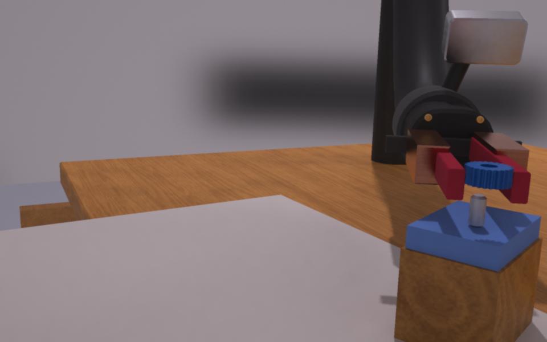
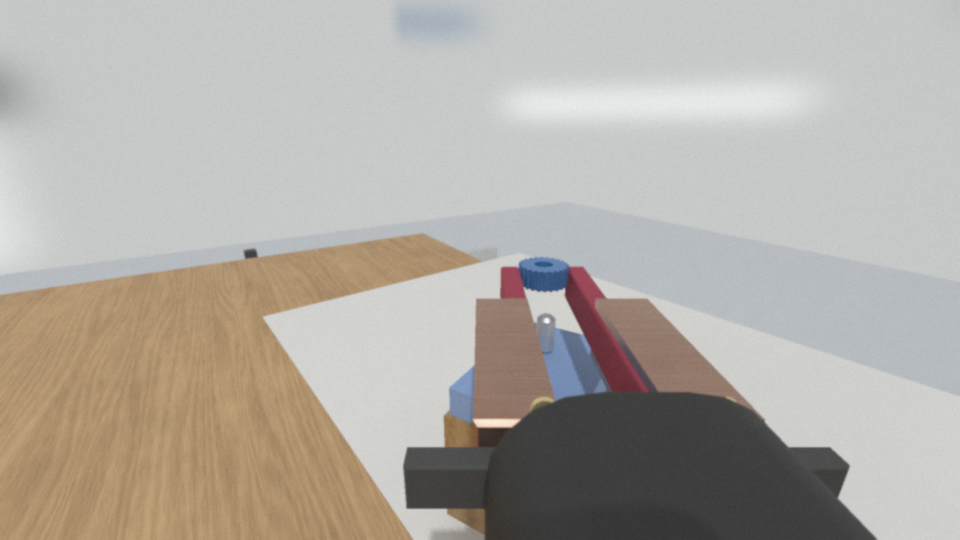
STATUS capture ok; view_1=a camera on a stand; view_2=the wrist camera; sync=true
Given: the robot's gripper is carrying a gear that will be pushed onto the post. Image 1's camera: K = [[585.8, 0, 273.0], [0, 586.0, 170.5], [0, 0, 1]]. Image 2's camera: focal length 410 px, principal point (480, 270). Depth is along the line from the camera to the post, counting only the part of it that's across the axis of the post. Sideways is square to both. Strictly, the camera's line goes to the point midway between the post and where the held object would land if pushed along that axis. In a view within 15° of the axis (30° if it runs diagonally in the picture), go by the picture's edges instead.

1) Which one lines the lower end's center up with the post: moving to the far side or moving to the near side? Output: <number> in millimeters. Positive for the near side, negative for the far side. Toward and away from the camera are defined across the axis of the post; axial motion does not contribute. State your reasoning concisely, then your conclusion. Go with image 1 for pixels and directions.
Image 1: lower end at (487, 184), post at (479, 195)
Image 2: lower end at (542, 283), post at (546, 315)
Let g be the gap along the axis, d the offset away from image 1's camera, and s the offset to the right in image 1
s ≈ 3.3 mm
In image 1 it looks 5.9 mm out along the axis: 0.97 g + 0.23 d = 5.9
In image 2 it looks 14.9 mm out along the axis: 0.9 g - 0.43 d + 0.02 s = 14.9
Solving: g = 9.5 mm, d = -14.5 mm
So: -14.5
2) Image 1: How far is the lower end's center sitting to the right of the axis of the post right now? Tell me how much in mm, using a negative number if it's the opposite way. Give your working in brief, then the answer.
Lower end at (487, 184), post at (479, 195)
Gap along the axis ≈ 9.5 mm
Pushed straight on, it lands at (485, 202)
Its miss has a component of 6.8 px right
Scale that way ≈ 2.08 px/mm
Offset = 6.8 / 2.08 = 3.3 mm
So: 3.3
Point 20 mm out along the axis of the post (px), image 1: (482, 157)
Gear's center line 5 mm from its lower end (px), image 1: (488, 174)
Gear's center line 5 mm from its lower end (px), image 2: (543, 272)
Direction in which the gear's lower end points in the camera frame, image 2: [0.00, 0.94, 0.33]
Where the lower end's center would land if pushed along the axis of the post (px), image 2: (541, 302)
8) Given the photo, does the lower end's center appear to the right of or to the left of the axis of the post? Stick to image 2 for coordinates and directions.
Left
